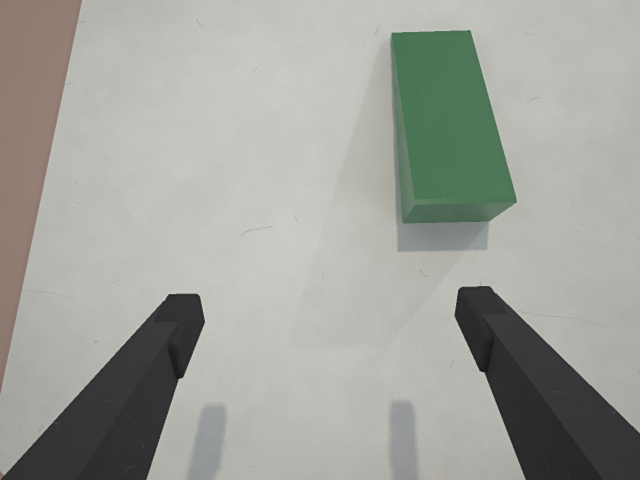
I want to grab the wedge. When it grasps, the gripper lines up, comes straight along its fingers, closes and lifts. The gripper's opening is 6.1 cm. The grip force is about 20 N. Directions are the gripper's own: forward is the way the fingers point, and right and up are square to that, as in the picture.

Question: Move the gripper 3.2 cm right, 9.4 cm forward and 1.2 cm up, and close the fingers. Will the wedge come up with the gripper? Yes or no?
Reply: No
